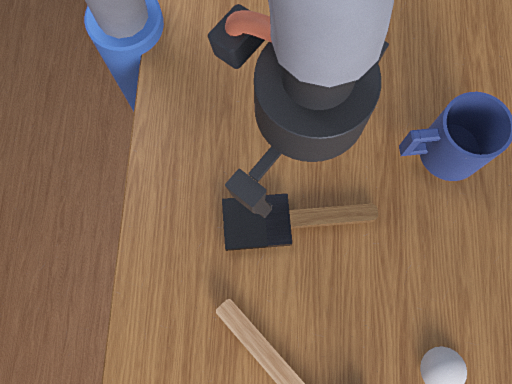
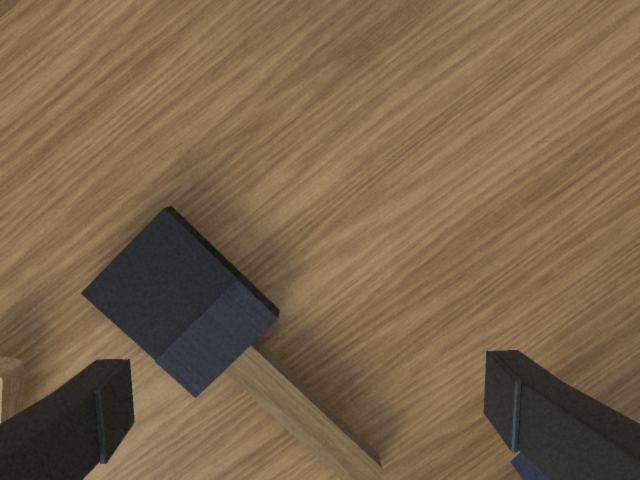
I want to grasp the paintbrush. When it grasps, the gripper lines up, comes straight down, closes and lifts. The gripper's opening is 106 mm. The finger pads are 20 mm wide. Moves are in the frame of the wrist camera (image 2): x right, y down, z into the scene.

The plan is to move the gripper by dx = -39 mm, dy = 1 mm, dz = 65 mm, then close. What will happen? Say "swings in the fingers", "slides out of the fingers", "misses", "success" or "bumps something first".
misses
